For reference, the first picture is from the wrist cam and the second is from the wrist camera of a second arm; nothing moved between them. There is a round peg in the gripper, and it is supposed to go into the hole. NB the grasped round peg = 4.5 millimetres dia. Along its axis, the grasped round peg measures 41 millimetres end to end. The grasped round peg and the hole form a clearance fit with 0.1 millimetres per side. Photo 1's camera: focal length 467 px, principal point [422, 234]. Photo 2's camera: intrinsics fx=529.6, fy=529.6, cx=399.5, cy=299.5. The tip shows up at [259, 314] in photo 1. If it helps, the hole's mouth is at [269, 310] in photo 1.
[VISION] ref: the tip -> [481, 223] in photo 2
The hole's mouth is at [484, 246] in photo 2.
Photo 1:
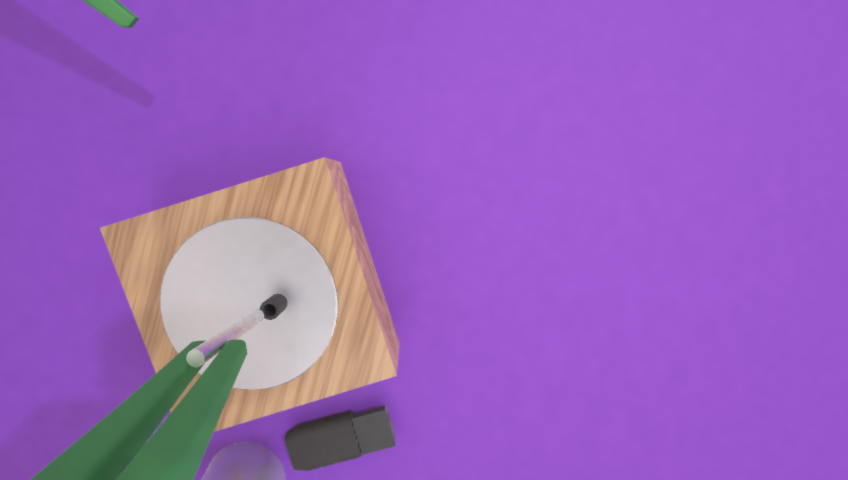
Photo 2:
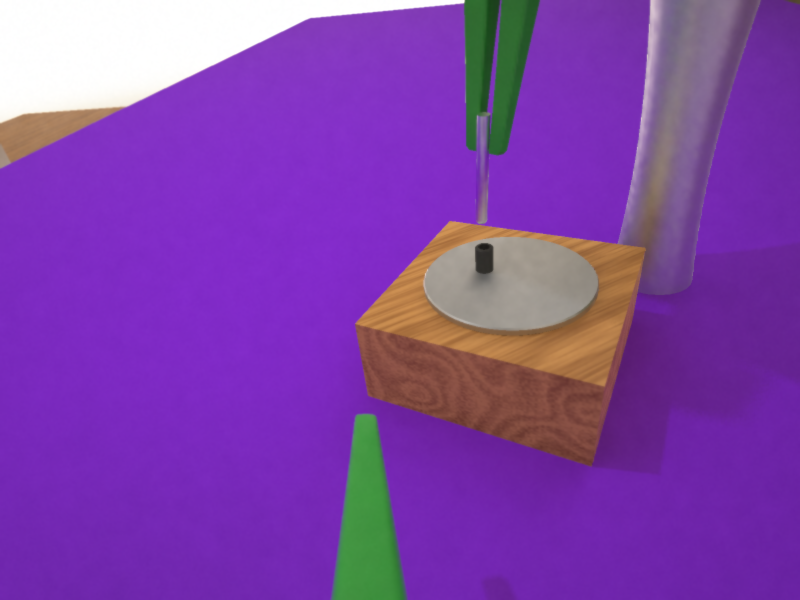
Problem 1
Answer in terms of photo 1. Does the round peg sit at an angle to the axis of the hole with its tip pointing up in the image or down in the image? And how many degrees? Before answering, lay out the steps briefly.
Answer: Tip at [259, 314]
30 mm back along its center line: [216, 344]
If it were straight, that would be at [222, 345]
The difference has a component of 1.5 px up in the image
At about 3.64 px/mm, that's 1.5 / 3.64 = 0.4 mm
Its back end leans asin(0.4 / 30) = 1° that way, so its tip points down in the image
So: Down, 1 degree
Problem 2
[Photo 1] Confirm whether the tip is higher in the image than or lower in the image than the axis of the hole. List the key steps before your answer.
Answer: Tip at [259, 314], hole at [269, 310]
Gap along the axis ≈ 10.7 mm
Pushed straight in, it lands at [269, 306]
Its miss has a component of 4.1 px up in the image
Scale that way ≈ 2.77 px/mm
Offset = 4.1 / 2.77 = 1.5 mm
So: Higher
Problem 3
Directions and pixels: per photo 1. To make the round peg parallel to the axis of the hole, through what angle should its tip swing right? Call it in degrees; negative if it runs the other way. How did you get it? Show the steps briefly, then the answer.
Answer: Tip at [259, 314]
30 mm back along its center line: [216, 344]
If it were straight, that would be at [222, 345]
The difference has a component of 5.5 px left
At about 3.77 px/mm, that's 5.5 / 3.77 = 1.5 mm
Its back end leans asin(1.5 / 30) = 3° that way, so its tip points right
So: -3
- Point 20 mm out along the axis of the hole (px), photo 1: [249, 327]
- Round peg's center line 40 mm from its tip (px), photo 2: [483, 117]
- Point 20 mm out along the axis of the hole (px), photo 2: [483, 199]
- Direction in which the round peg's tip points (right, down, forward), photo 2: [0.07, 0.80, 0.60]
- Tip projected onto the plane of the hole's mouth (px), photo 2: [481, 248]
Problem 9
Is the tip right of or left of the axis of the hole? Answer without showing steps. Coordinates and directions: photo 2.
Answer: Left
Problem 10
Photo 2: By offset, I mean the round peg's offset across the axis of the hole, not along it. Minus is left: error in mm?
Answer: -1.0 mm
